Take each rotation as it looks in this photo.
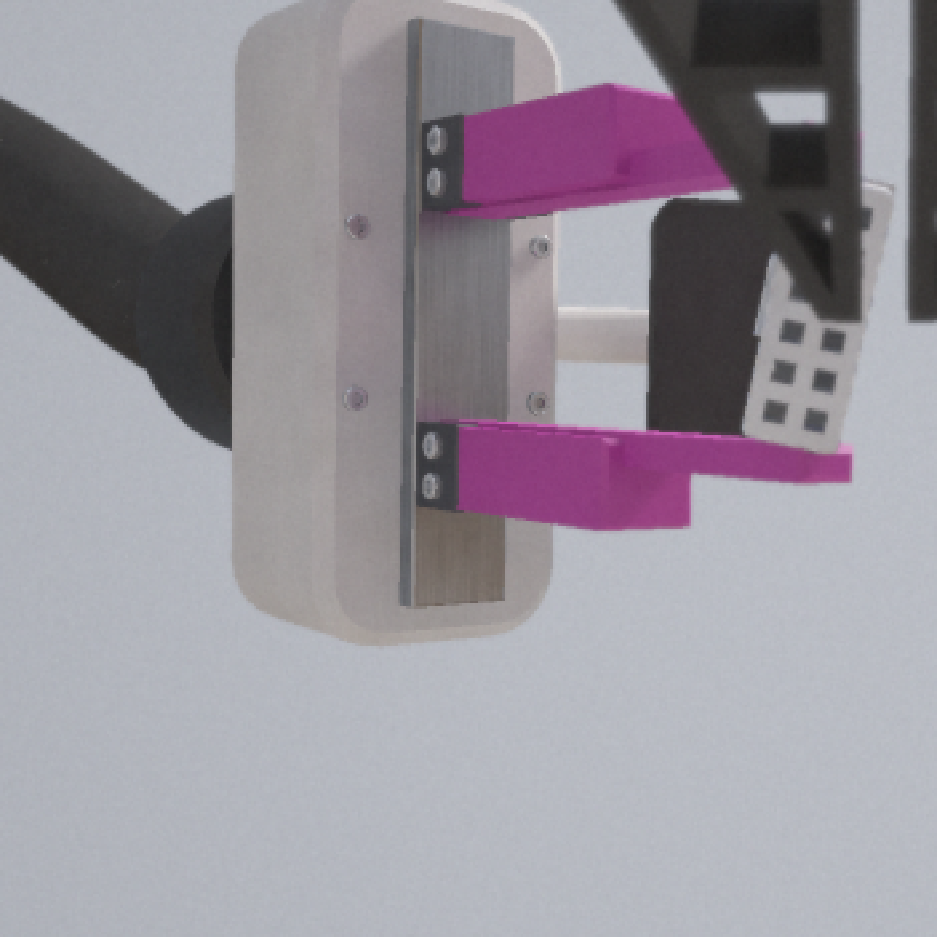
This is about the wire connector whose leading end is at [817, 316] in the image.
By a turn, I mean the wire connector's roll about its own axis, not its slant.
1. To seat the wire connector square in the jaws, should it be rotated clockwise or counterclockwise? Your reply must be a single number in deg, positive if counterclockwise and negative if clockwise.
11
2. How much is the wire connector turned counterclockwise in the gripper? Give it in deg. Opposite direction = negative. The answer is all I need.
-11
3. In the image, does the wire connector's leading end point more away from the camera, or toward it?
toward
